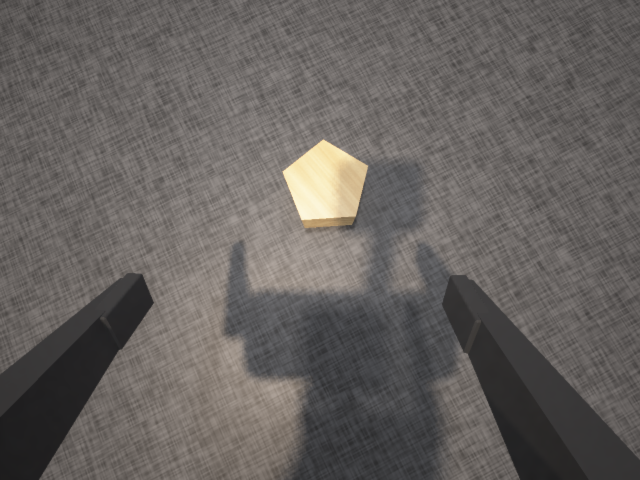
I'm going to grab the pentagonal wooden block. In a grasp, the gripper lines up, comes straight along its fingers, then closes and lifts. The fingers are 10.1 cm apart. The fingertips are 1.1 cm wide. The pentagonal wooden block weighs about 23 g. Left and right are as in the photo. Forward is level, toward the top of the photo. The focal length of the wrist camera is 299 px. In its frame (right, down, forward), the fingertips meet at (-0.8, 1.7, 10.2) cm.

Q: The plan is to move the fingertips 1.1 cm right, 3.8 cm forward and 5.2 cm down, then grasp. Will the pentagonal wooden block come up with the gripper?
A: No

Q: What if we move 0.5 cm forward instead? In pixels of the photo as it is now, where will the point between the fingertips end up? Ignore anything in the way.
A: (296, 274)

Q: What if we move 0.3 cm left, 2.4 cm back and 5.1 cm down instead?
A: (300, 335)
